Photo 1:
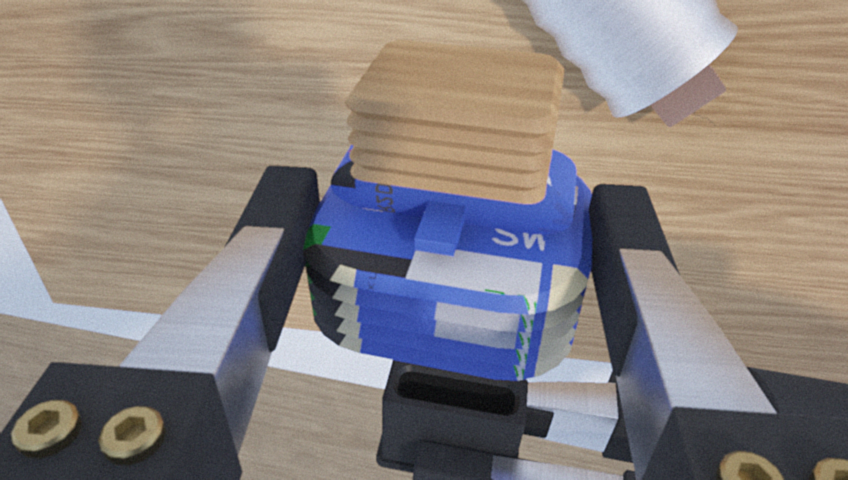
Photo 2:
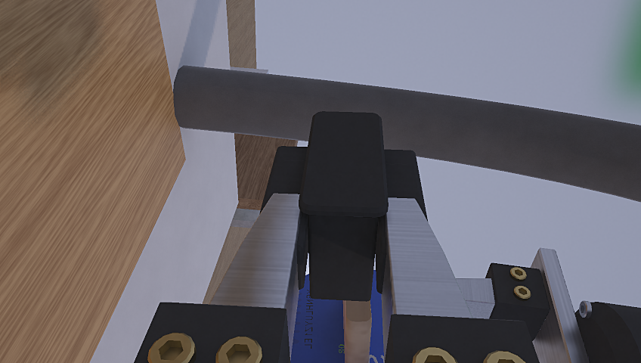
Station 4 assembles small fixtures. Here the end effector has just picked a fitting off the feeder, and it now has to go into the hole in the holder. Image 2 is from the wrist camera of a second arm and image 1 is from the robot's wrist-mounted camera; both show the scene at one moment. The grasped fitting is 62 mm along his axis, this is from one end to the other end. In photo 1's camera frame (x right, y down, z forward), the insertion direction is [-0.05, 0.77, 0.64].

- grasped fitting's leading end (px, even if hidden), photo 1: [446, 357]
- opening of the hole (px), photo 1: [456, 389]
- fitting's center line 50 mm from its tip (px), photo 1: [456, 148]
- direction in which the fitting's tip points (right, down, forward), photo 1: [-0.01, 0.76, 0.65]
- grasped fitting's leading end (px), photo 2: [356, 280]
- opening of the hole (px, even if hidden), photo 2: [342, 245]
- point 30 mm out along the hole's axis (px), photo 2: [339, 324]
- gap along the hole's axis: 15 mm
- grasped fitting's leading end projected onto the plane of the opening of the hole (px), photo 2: [359, 237]
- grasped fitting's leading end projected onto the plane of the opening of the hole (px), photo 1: [441, 402]
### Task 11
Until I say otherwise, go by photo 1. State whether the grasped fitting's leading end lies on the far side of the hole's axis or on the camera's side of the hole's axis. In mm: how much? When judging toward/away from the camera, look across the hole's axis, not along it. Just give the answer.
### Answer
camera's side, 4 mm
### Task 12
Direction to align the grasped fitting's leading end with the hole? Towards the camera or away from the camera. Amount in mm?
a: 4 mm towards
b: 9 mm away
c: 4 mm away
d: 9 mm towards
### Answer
c
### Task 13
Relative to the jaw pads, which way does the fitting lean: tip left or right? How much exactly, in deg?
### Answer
0°
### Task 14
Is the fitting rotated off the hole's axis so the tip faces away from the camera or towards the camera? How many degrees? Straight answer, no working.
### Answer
away, 1°
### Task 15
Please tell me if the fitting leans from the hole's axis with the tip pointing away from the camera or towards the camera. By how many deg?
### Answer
away, 1°
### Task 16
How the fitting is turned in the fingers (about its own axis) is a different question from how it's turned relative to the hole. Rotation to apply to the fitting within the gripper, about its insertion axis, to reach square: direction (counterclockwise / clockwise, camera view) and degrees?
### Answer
counterclockwise, 9°
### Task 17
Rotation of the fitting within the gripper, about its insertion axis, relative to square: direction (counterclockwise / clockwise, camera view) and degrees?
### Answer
clockwise, 9°
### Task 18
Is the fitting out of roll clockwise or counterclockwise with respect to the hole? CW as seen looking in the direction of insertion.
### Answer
clockwise
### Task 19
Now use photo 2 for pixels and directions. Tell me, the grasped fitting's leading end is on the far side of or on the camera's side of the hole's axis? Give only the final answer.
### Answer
far side
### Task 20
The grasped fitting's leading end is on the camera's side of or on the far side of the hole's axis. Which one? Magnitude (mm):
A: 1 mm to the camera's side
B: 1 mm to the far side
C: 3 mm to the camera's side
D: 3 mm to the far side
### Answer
D
